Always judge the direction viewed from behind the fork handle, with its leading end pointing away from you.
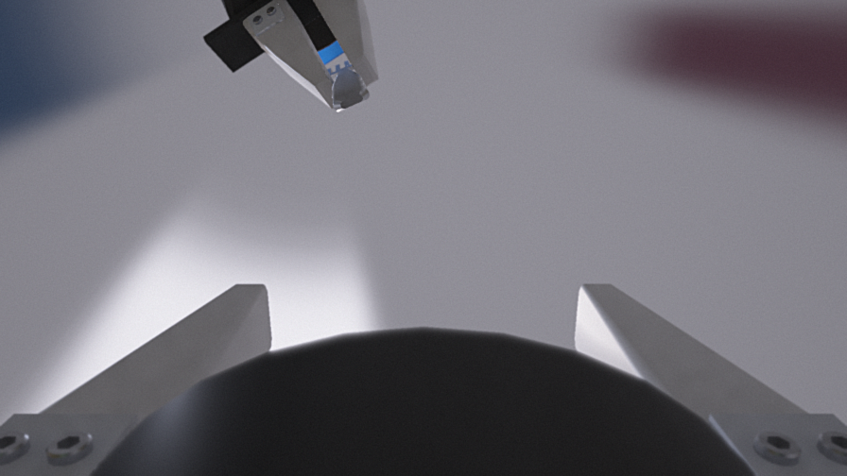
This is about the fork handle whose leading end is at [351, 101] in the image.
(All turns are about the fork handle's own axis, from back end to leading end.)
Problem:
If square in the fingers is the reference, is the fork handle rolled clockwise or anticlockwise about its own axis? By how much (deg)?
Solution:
9° anticlockwise
